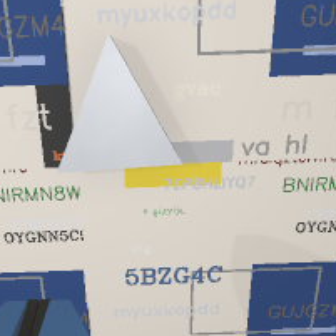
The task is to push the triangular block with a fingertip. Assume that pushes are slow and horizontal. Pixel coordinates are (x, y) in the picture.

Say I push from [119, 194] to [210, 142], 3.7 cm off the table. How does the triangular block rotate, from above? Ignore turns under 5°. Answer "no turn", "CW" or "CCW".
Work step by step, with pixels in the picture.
In the picture, it goes mostly right.
The center of mass is at [116, 121].
The push's line passes below the center of mass.
Pushing right, below the center of mass, turns it counterclockwise.
Answer: CCW
